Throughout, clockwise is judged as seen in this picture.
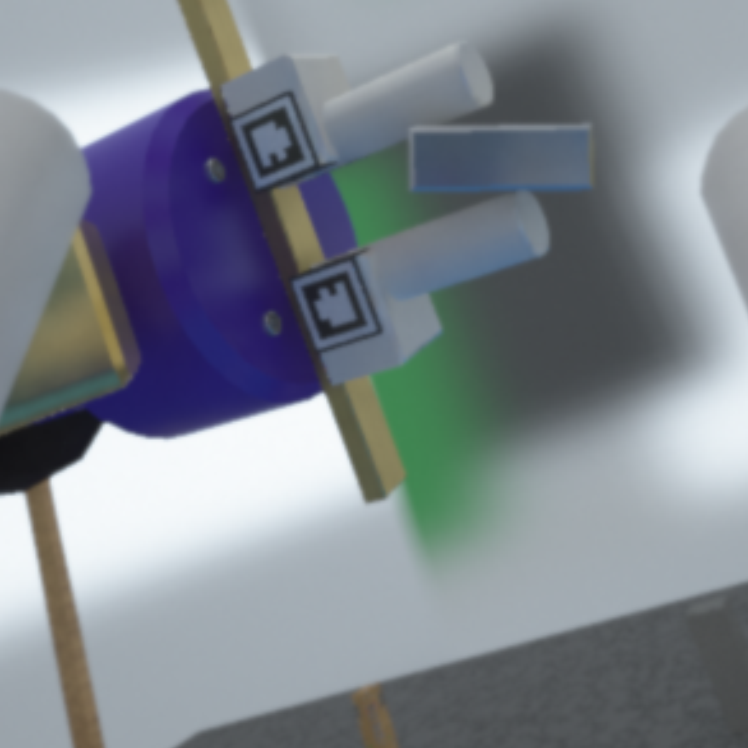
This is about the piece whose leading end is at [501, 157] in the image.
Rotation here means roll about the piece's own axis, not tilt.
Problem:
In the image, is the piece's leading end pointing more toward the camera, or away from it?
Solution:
toward
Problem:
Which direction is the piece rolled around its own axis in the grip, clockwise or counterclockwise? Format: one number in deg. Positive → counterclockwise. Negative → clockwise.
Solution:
-20
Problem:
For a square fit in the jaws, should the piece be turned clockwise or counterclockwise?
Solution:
counterclockwise
